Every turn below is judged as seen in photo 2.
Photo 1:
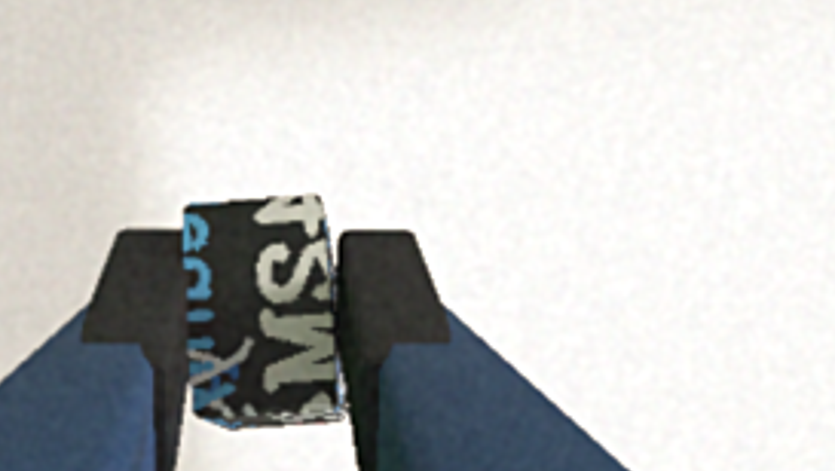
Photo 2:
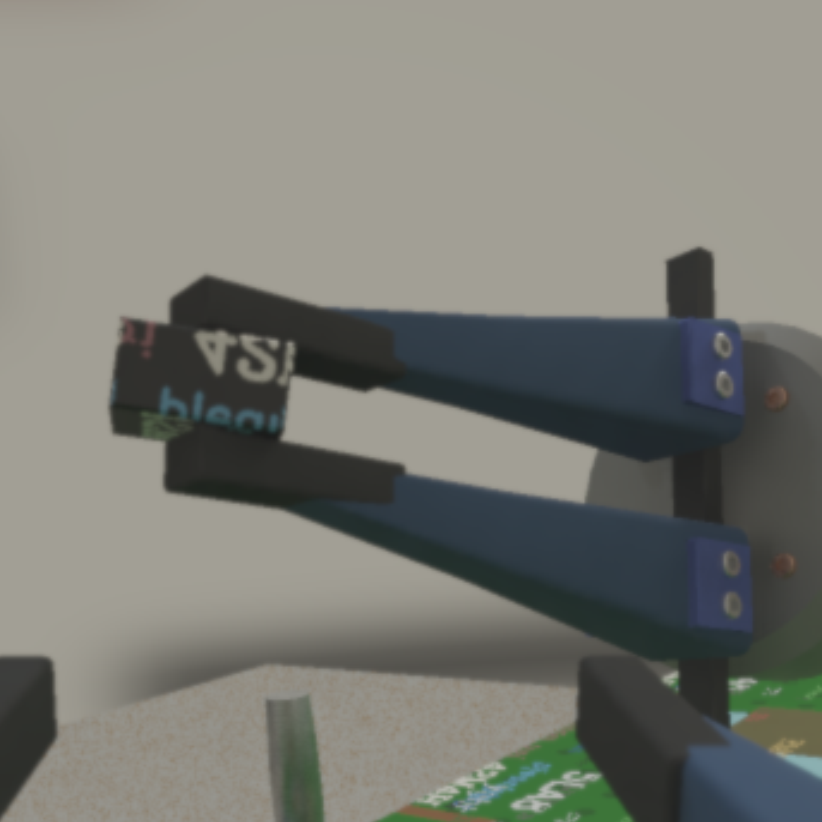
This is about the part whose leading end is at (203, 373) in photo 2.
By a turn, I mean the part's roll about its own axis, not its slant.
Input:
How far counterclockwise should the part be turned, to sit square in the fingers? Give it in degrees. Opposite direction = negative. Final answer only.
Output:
5.2
